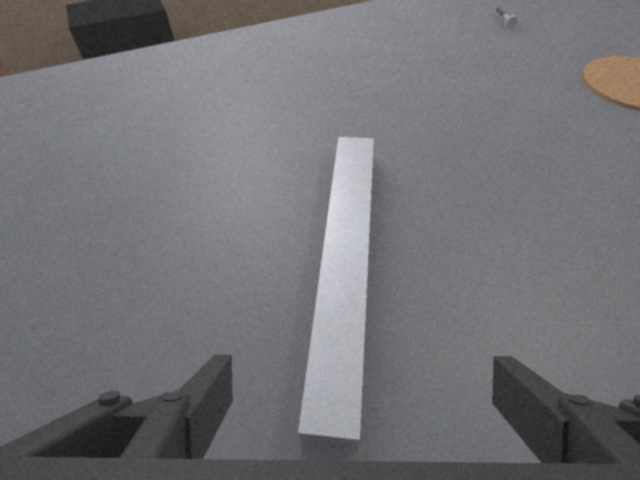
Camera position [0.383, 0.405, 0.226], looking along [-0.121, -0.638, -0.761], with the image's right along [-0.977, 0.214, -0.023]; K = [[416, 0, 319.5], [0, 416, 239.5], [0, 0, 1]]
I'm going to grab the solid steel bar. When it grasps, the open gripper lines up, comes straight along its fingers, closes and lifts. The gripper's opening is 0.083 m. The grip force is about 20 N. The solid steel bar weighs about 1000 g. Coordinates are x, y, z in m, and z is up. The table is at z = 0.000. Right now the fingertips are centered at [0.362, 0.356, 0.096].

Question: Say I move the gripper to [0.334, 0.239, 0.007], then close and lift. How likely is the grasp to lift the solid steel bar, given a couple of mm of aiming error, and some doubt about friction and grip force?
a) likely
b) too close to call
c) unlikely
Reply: a

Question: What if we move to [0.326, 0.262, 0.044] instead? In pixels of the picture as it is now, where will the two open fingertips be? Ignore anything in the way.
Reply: [298, 243] and [445, 243]

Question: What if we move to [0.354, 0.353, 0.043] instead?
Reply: [272, 415] and [468, 416]
